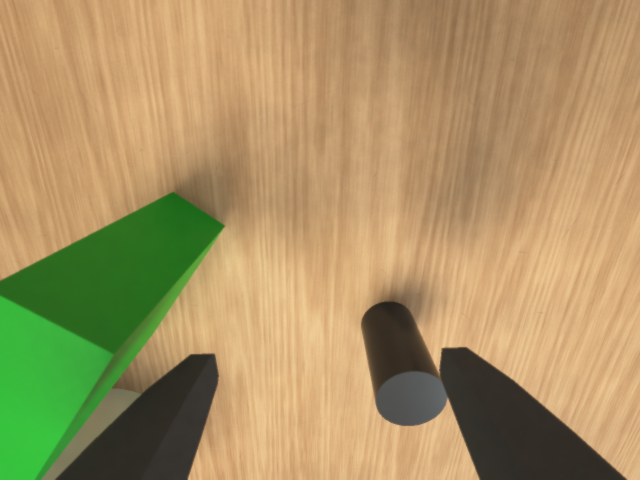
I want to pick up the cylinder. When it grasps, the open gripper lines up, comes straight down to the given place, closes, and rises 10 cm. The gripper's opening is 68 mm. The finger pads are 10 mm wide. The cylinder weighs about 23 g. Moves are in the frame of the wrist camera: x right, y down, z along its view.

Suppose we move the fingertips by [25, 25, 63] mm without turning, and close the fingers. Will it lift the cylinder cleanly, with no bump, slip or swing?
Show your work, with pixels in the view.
Open fingertips: [306, 367] and [444, 364]
Their height above the table: 10 mm
Way in: clear.
The fingers overlap it by 37 mm from their tips.
They only catch its edge, so the first finger pushes it aside.
Answer: No

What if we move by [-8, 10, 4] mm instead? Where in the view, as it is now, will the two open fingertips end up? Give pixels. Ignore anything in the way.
[197, 391] and [410, 386]
